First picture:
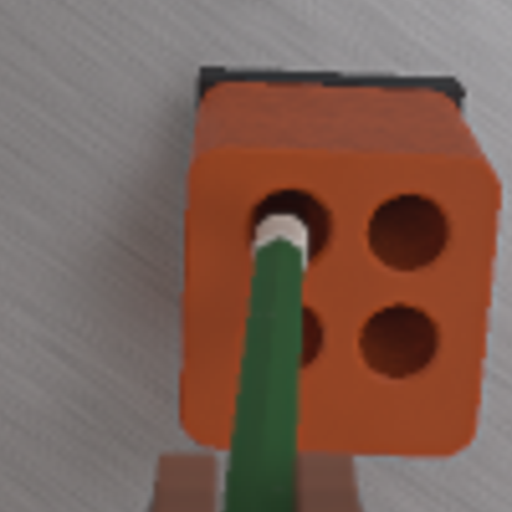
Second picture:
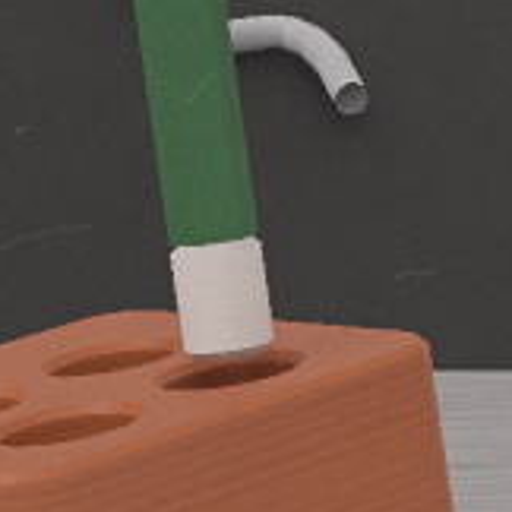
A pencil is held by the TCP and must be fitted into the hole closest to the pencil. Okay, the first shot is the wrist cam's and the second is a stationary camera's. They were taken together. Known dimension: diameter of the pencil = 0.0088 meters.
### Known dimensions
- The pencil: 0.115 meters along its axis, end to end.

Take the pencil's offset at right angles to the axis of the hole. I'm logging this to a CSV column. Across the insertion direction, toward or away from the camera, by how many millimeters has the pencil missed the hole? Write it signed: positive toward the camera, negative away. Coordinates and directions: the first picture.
-0.8

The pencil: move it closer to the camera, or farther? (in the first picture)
Closer

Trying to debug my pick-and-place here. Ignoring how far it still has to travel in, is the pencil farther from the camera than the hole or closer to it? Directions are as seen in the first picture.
Farther

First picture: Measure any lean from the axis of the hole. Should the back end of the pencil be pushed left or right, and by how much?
Right, 2.7°

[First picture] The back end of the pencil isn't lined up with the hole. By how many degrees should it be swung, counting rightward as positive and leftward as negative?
+2.7°

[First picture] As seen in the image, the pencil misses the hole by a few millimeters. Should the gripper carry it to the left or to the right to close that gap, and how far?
To the right, 1.4 mm

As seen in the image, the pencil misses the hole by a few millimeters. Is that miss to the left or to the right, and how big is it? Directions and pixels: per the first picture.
To the left, 1.4 mm

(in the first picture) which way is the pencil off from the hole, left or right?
left
